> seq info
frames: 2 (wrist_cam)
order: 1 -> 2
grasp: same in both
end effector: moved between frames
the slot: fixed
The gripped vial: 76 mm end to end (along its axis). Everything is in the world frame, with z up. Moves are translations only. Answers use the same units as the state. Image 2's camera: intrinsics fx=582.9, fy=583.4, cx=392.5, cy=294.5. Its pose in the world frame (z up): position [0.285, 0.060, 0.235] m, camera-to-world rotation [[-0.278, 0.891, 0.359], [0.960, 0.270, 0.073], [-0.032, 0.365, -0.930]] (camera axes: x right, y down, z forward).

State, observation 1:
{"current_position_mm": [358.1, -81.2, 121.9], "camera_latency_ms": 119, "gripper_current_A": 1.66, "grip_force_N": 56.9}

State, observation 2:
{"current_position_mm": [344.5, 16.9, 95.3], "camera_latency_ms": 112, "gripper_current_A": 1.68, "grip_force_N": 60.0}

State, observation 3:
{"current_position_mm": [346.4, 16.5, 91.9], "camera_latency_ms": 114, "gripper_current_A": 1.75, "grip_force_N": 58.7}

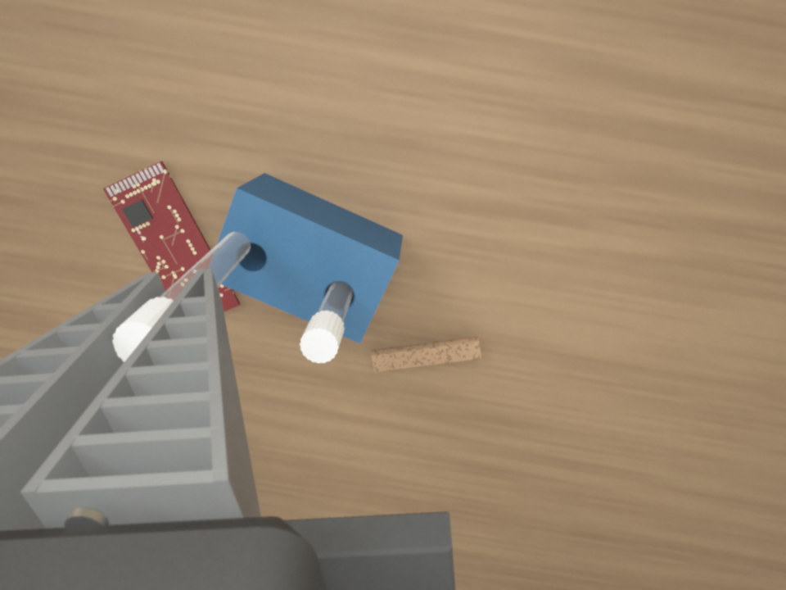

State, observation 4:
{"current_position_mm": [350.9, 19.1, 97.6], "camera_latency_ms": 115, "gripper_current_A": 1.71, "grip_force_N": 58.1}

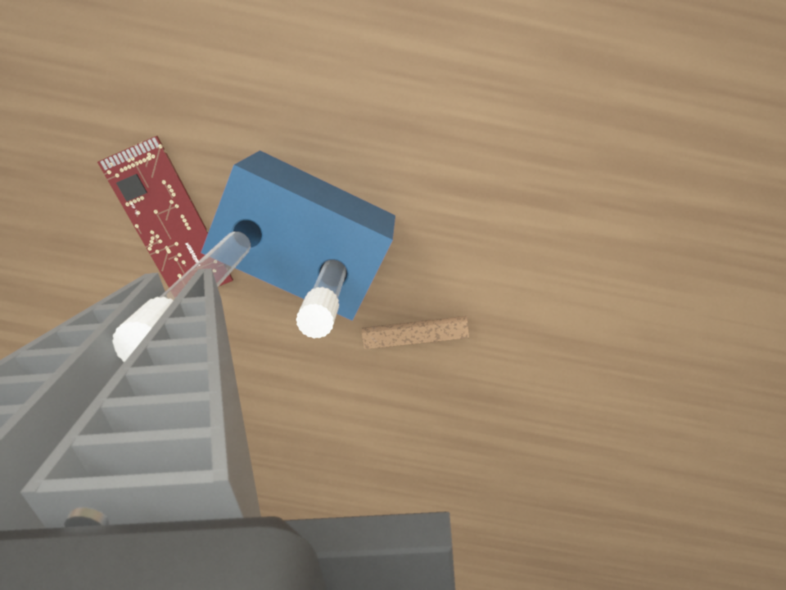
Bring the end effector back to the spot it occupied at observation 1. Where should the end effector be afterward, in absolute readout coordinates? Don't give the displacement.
[358.1, -81.2, 121.9]
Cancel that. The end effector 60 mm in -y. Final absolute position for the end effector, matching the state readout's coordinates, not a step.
[350.9, -40.9, 97.6]
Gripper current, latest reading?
1.71 A
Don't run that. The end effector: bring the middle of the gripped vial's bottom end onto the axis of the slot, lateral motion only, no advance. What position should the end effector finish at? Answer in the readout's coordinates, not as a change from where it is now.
[351.5, 18.7, 97.6]
